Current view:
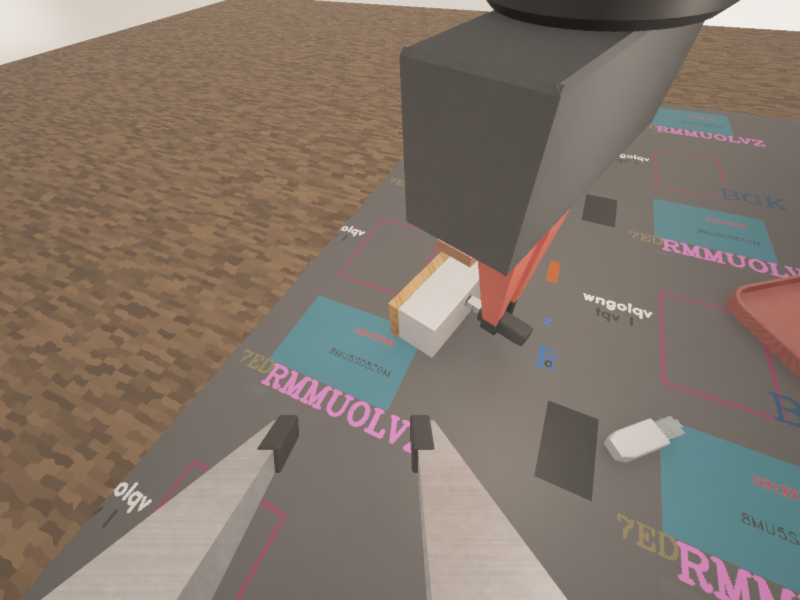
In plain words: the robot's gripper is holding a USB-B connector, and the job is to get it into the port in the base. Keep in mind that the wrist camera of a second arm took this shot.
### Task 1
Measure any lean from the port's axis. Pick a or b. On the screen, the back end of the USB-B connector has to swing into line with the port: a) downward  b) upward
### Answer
b
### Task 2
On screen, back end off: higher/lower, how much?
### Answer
Lower, 3°
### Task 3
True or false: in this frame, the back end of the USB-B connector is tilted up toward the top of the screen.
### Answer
False
